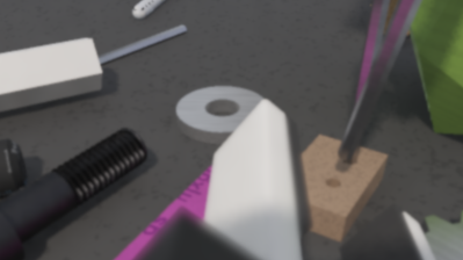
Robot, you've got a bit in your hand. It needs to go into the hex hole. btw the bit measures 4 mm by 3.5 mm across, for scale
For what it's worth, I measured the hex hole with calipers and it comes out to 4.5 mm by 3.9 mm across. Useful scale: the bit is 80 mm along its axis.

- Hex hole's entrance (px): (333, 182)
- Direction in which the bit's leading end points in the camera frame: [-0.09, 0.57, 0.82]
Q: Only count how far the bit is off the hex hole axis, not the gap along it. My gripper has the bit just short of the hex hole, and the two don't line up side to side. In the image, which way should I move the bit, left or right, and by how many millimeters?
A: Left, 1.7 mm
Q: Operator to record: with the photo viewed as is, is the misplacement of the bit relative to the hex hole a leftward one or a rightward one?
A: Rightward
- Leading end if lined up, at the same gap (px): (338, 151)
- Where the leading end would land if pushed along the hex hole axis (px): (338, 186)
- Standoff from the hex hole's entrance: 0.0099 m
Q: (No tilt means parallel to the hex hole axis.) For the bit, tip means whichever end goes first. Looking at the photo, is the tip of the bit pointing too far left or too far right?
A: It's pointing too far left.
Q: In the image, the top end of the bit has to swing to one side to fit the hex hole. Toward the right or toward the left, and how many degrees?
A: Toward the left, 9°
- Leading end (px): (344, 155)
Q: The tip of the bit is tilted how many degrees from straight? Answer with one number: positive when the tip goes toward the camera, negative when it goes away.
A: -12°
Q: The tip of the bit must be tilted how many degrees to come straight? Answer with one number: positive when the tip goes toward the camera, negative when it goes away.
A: +12°
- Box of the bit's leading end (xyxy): [337, 150, 351, 161]
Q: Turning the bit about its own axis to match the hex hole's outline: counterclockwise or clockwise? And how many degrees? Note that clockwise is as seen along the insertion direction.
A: Can't tell exactly from this view: probably between 15° clockwise and 15° counterclockwise. I'd look again from closer, or from another side.
